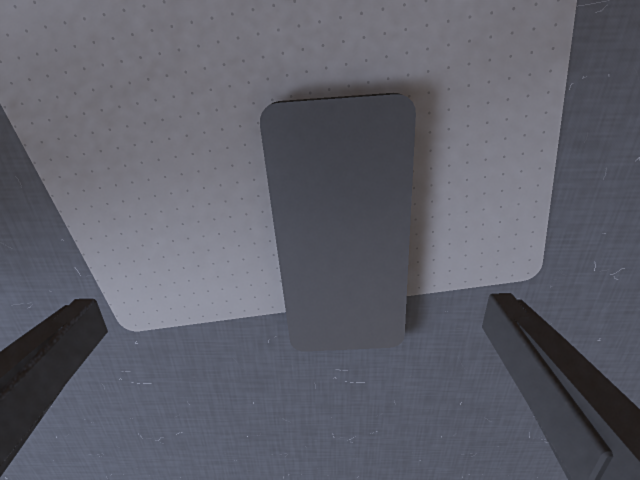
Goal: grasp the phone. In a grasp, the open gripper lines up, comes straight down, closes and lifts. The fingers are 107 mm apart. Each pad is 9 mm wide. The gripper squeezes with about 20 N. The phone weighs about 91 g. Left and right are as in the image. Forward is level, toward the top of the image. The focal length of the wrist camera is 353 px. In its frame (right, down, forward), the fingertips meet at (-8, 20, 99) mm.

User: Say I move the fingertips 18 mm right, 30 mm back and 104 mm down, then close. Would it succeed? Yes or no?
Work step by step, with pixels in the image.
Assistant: Open fingertips: (247, 242) and (431, 239)
Their height above the table: 6 mm
Way in: clear.
The fingers overlap it by 3 mm from their tips.
Width at the pads: 75 mm
Once gripped, the pads press on it head-on.
Weight: about 91 g
Center of mass: (342, 242), 2 mm horizontally from the middle of where it's gripped
The pads can hold that.
Answer: Yes

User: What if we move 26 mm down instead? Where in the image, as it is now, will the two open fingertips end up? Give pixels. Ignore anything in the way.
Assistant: (144, 268) and (454, 263)

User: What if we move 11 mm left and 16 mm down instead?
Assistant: (95, 283) and (428, 279)

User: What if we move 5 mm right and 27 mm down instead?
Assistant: (158, 266) and (466, 262)

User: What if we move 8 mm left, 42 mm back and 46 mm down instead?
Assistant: (168, 322) and (405, 320)

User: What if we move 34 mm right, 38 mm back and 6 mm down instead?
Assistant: (239, 393) and (553, 391)

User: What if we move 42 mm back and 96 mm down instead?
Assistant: (215, 266) and (401, 264)

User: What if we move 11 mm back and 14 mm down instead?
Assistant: (134, 314) and (460, 310)
